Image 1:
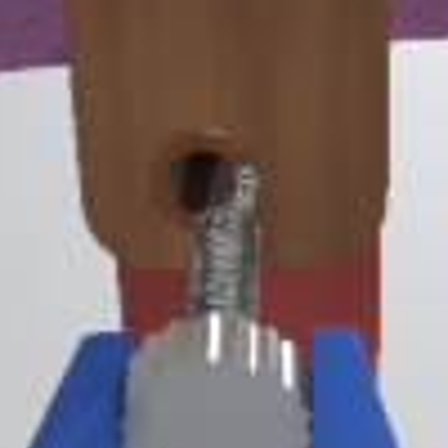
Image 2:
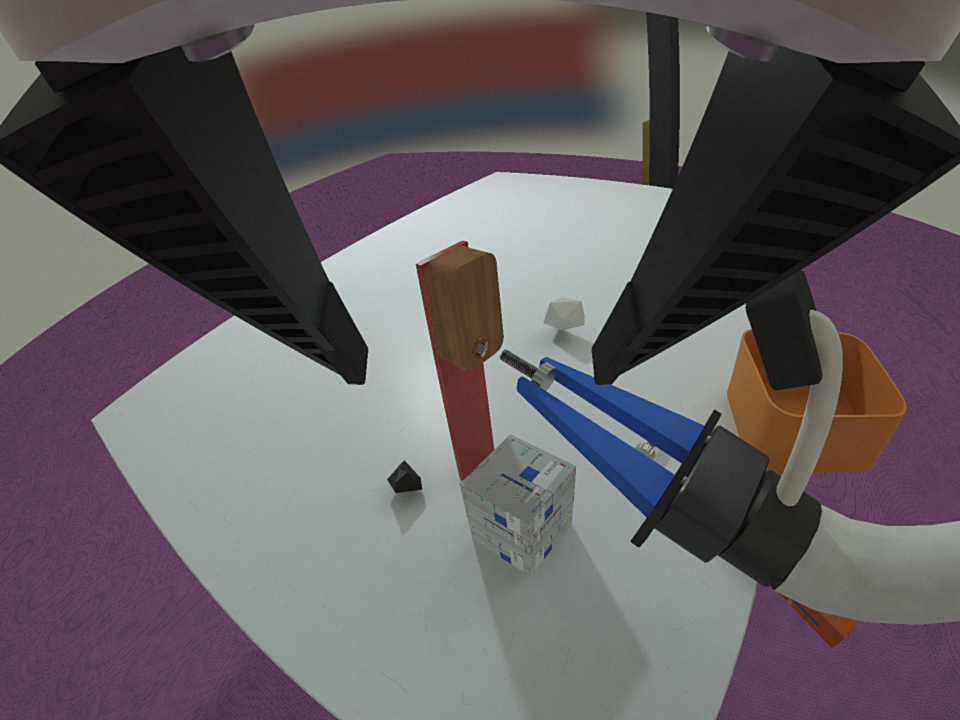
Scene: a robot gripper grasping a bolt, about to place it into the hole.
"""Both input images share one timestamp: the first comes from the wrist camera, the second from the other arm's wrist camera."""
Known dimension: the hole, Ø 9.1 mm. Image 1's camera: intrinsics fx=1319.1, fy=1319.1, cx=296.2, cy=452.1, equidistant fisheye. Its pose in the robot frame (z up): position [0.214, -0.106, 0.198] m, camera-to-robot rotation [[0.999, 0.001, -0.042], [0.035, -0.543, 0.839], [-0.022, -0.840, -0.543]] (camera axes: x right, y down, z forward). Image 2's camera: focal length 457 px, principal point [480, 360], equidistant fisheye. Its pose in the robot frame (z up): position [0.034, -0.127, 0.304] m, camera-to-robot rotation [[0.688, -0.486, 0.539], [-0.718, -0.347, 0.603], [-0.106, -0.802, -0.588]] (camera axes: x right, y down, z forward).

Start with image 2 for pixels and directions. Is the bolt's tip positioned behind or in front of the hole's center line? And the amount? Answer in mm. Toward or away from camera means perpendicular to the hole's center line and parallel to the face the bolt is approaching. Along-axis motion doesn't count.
Behind, 2.9 mm
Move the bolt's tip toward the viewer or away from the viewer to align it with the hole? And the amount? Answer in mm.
Toward, 2.9 mm
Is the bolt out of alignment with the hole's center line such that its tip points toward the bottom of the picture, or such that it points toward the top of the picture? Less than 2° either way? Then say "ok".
Up
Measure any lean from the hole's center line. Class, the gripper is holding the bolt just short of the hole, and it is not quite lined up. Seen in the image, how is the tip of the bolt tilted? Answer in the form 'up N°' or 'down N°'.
up 7°
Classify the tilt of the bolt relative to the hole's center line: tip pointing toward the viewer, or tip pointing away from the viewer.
Toward
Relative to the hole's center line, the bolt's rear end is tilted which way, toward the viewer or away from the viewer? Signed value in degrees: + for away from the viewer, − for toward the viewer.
9
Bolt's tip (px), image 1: [225, 231]
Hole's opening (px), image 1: [202, 183]
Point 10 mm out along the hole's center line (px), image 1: [196, 213]
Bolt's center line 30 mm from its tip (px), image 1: [216, 401]
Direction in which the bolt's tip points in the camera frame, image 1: [-0.01, -0.70, 0.72]
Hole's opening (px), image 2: [480, 349]
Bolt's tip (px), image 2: [503, 354]
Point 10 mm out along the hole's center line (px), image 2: [492, 354]
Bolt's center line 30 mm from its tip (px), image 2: [541, 377]
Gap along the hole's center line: 15.5 mm
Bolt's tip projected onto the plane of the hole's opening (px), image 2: [484, 346]
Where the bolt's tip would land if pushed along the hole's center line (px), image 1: [232, 184]
